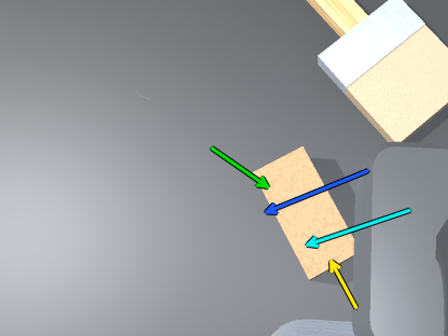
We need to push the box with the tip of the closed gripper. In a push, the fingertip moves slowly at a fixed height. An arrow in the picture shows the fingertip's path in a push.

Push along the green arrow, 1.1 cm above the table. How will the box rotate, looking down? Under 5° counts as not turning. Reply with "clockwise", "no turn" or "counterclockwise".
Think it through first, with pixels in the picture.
The push goes from [212, 148] to [267, 186].
In the picture, it goes mostly right.
The center of mass is at [306, 214].
The push's line passes through the center of mass.
Pushing right, through the center of mass, slides it with almost no turn.
Answer: no turn
